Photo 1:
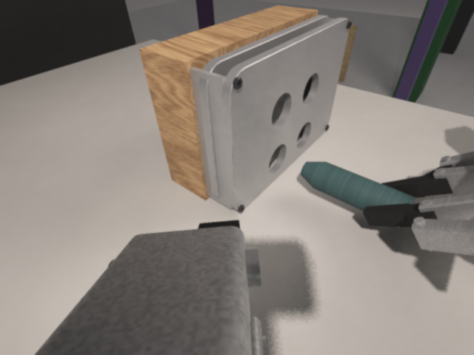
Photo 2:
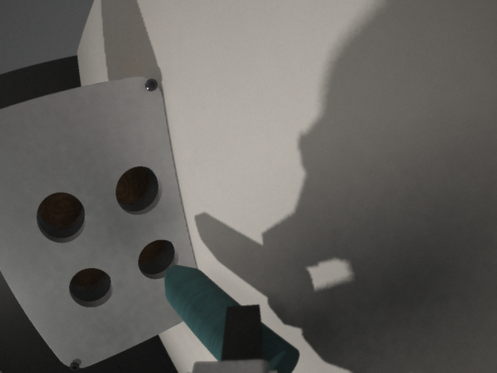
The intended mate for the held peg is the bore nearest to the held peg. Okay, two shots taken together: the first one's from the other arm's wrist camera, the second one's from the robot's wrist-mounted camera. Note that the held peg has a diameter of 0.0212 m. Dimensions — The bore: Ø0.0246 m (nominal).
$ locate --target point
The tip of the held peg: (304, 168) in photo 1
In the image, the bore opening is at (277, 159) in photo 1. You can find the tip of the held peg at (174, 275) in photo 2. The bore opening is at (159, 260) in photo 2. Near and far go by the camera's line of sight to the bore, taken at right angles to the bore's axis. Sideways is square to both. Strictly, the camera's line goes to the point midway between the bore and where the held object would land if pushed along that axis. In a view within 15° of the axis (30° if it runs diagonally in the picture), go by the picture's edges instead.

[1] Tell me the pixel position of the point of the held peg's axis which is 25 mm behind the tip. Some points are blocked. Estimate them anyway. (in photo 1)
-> (336, 182)

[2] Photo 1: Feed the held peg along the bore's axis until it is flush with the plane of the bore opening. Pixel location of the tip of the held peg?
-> (279, 157)

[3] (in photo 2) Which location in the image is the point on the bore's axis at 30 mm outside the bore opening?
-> (182, 287)

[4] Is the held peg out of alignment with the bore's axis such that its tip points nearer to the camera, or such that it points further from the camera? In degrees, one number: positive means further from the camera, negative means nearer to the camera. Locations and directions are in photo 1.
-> 0

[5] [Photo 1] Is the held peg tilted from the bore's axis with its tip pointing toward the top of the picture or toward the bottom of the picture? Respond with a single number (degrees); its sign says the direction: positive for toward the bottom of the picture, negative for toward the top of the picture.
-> 0

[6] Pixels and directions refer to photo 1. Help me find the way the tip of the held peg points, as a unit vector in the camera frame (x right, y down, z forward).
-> [-0.77, -0.40, 0.49]

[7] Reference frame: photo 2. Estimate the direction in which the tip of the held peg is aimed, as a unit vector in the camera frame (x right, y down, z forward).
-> [-0.62, -0.22, 0.75]

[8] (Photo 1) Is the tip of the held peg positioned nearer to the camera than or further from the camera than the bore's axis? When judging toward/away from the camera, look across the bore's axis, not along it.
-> Further

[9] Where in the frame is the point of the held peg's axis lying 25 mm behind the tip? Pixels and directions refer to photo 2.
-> (200, 302)

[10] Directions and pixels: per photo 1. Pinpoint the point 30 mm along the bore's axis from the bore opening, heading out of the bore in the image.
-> (312, 174)

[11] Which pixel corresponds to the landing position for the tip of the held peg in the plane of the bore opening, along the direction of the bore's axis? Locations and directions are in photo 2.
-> (158, 256)

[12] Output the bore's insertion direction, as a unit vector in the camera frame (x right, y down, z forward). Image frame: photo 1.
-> [-0.77, -0.40, 0.49]
